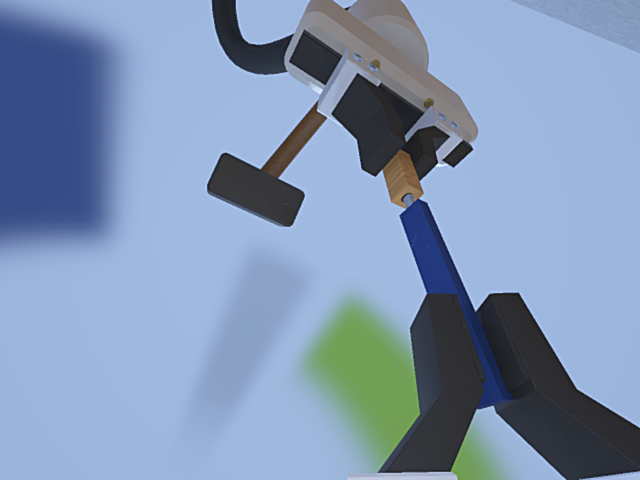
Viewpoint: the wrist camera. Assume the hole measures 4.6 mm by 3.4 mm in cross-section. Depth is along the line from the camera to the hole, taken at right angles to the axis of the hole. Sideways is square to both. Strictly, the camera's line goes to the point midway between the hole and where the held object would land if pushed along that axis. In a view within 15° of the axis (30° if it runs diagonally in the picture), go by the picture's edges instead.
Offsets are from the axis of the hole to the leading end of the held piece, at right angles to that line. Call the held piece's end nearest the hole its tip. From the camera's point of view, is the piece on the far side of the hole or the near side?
The near side

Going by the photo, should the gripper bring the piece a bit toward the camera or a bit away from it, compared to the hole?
A bit away from the camera, 3.9 mm.

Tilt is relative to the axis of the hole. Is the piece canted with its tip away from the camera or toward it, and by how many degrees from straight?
Tip toward the camera, 3°

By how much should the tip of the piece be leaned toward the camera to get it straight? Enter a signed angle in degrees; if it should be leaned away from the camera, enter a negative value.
-3°

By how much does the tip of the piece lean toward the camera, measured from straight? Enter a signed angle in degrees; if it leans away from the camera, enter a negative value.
3°

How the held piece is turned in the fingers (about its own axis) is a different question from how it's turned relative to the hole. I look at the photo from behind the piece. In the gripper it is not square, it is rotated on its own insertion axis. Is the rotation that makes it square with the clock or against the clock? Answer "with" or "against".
against

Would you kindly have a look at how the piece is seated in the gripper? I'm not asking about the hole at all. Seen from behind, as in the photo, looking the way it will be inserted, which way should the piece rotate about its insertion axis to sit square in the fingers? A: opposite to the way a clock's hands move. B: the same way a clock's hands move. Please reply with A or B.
A

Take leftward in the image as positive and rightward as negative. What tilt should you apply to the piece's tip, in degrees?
-2°

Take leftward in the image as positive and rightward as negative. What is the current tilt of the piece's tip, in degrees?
2°
